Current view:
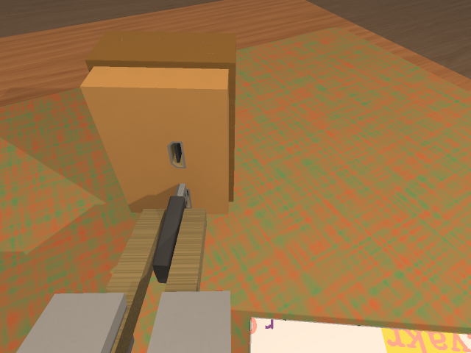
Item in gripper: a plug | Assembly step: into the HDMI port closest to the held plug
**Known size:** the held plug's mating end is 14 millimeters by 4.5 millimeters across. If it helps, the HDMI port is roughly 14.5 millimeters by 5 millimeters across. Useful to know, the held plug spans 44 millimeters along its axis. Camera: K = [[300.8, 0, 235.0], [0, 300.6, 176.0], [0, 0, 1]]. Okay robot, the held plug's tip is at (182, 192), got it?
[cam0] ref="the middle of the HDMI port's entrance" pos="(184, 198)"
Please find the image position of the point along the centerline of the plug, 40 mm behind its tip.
(165, 265)
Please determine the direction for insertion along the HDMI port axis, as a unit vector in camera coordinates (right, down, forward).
[0.01, -0.73, 0.68]
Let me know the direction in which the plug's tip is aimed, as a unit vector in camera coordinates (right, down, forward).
[0.06, -0.73, 0.68]
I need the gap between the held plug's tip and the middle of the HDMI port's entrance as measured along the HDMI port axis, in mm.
0 mm
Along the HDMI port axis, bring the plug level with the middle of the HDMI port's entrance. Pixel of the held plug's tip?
(182, 191)
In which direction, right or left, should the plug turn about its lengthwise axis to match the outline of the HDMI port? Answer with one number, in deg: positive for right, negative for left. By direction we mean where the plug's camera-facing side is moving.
0
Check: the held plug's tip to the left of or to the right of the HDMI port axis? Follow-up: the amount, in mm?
left, 1 mm
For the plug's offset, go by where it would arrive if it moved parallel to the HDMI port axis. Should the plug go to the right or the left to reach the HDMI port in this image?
The right
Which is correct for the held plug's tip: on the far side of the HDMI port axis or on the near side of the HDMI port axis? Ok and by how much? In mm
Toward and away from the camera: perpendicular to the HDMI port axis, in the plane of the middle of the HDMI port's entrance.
near side, 6 mm
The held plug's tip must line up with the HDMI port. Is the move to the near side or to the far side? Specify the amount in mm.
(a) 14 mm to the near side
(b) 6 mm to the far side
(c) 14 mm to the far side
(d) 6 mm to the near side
b
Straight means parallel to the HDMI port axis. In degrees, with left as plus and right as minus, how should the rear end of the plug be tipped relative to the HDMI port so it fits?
-3°
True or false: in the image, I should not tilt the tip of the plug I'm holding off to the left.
False
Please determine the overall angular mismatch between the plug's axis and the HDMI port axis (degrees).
3 deg
